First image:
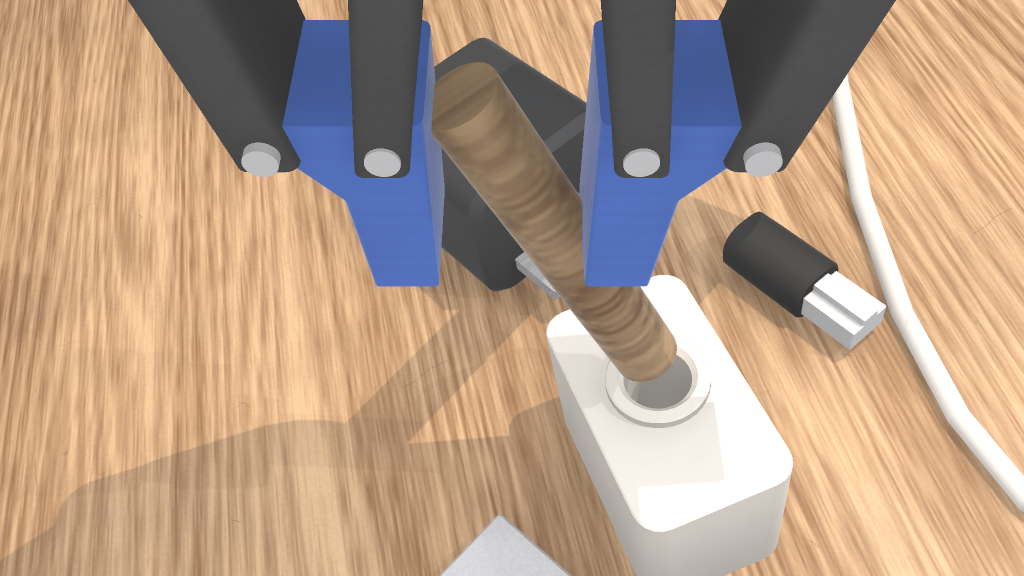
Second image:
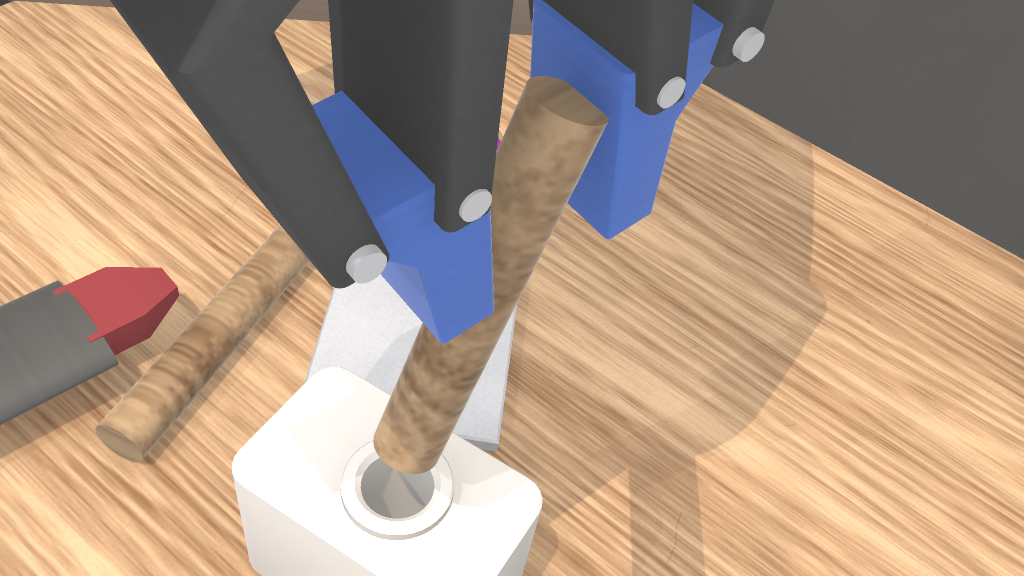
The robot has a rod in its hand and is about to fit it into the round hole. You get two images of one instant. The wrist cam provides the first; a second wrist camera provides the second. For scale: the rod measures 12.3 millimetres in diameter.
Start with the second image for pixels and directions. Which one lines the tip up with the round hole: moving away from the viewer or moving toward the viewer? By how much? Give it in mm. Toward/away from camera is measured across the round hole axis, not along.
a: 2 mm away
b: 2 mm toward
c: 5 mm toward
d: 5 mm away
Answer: b
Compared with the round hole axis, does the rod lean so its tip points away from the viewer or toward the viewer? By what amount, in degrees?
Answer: Toward, 11°
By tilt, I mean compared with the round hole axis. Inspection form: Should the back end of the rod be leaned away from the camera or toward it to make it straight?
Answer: The back end should be leaned 11° toward the camera.
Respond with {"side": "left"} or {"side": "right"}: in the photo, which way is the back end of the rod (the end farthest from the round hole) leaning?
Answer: {"side": "right"}
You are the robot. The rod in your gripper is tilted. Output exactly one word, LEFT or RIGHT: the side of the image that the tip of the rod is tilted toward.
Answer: LEFT
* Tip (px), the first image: (645, 353)
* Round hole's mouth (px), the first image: (657, 375)
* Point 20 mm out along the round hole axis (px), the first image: (654, 318)
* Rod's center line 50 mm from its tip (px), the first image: (529, 193)
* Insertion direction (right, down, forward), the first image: [0.15, 0.59, 0.79]
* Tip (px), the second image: (406, 446)
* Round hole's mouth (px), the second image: (397, 482)
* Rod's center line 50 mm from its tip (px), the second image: (509, 227)
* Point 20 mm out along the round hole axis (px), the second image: (401, 422)
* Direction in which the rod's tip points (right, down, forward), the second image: [-0.37, 0.75, 0.56]
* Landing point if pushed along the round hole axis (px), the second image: (404, 474)
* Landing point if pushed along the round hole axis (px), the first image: (647, 379)
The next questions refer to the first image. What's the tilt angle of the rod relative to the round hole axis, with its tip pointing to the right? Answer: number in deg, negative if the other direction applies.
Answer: 19
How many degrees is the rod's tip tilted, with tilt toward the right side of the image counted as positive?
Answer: 19°
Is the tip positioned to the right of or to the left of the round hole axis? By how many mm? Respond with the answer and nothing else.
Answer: Left, 2 mm
